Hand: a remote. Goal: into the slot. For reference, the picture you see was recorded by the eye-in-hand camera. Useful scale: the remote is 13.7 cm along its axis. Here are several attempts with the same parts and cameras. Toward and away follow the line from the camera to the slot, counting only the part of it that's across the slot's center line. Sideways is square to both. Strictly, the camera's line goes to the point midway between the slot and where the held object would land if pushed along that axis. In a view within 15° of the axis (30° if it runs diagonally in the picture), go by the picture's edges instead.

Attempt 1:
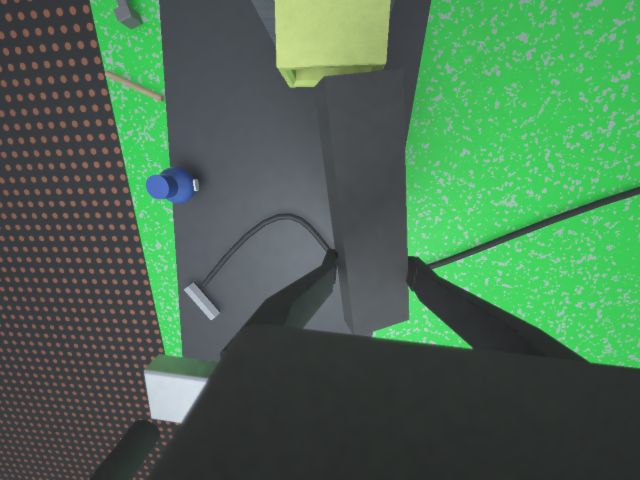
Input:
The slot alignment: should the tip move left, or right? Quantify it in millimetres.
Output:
Left, 12.2 mm
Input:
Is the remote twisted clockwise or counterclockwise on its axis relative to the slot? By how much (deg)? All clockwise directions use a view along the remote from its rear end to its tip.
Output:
Clockwise, 20°
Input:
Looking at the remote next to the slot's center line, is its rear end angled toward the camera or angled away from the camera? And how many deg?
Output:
Away, 6°
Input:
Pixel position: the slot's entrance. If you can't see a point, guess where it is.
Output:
(331, 77)
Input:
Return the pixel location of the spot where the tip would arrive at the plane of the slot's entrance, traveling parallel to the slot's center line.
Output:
(357, 69)

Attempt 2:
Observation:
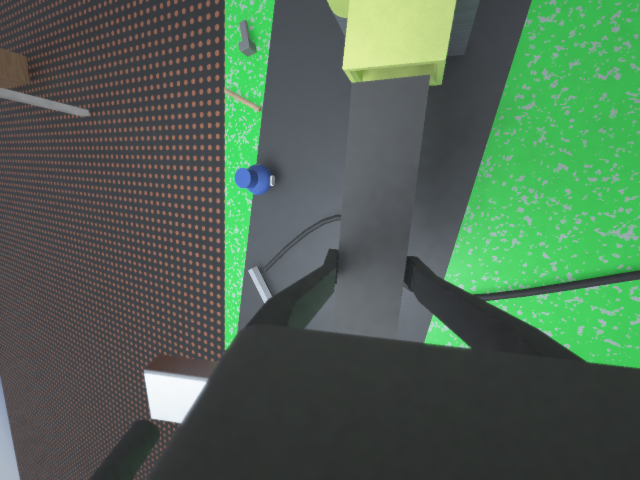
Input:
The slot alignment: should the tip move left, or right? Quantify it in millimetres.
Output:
Right, 0.8 mm
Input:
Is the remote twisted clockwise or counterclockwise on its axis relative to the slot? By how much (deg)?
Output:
Clockwise, 2°
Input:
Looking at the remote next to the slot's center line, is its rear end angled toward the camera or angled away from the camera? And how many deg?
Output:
Toward, 1°
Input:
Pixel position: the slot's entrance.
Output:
(393, 77)
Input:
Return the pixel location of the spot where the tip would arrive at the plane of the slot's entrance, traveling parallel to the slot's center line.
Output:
(392, 73)

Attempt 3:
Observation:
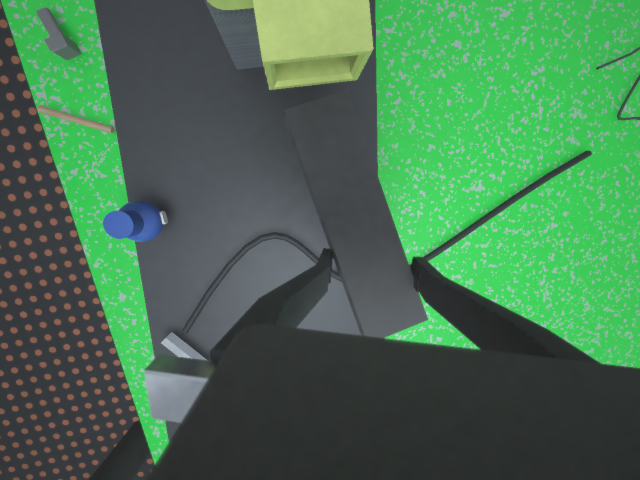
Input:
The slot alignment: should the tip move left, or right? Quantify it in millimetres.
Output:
Right, 3.1 mm
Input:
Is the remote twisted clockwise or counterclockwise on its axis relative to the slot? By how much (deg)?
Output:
Clockwise, 2°
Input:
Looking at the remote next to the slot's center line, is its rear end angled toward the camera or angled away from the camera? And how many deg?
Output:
Toward, 7°
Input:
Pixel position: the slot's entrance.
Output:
(316, 72)
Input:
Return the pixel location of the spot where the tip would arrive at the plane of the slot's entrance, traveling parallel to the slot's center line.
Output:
(312, 91)

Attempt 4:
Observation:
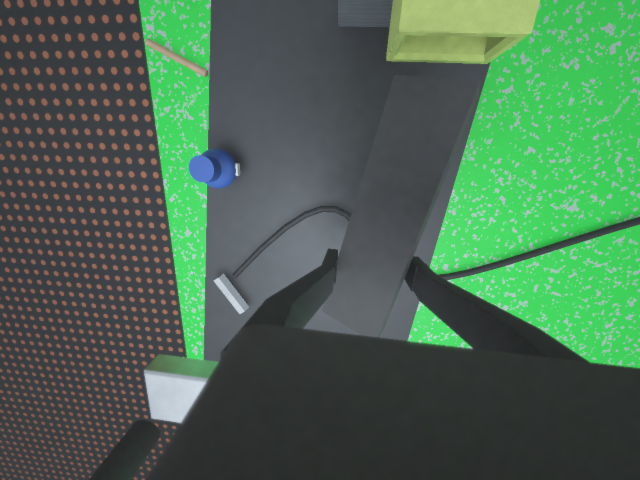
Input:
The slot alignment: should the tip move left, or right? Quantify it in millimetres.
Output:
Right, 2.4 mm
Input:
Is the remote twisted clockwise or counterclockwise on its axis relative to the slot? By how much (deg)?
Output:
Counterclockwise, 27°
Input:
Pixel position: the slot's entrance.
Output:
(447, 49)
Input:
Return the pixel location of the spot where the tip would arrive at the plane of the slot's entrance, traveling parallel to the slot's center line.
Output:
(440, 58)

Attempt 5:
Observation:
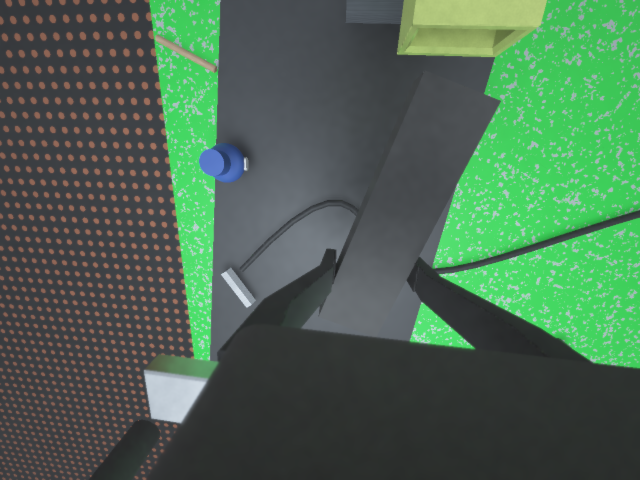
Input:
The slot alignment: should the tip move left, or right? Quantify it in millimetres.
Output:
Left, 2.0 mm
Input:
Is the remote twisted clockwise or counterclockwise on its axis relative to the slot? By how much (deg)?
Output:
Clockwise, 2°
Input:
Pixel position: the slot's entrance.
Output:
(458, 42)
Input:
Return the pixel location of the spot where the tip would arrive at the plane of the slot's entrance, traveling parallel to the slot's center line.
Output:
(462, 45)

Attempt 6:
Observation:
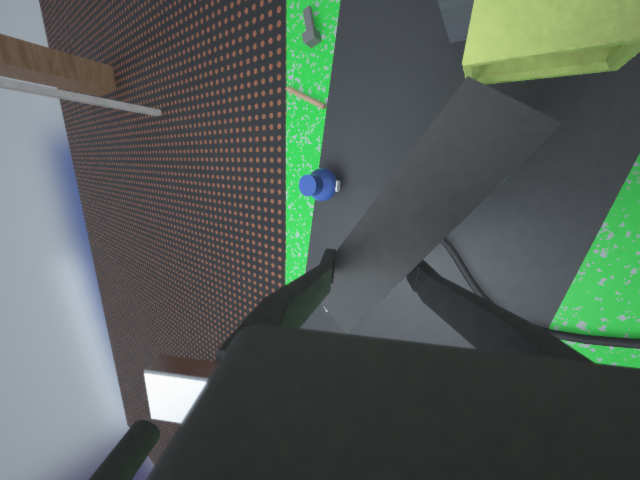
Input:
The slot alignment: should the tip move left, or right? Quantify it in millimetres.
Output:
Right, 5.7 mm
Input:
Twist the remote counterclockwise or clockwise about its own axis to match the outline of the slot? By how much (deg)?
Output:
Clockwise, 2°
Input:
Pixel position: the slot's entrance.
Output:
(538, 67)
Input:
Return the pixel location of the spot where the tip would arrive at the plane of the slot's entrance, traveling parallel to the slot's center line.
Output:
(519, 68)

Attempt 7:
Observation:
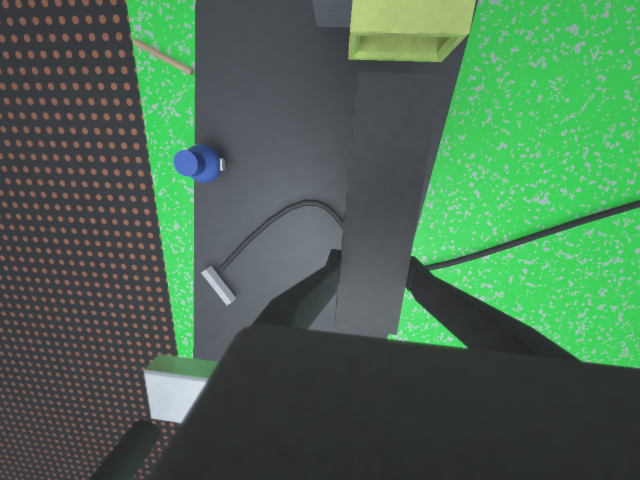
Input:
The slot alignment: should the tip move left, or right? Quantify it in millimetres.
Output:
0.0 mm
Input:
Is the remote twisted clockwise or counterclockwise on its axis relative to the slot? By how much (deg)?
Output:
0°
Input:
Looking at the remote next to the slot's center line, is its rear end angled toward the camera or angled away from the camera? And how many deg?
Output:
0°
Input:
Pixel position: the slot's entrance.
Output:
(400, 48)
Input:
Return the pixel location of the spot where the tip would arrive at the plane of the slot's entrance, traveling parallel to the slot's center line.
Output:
(400, 48)
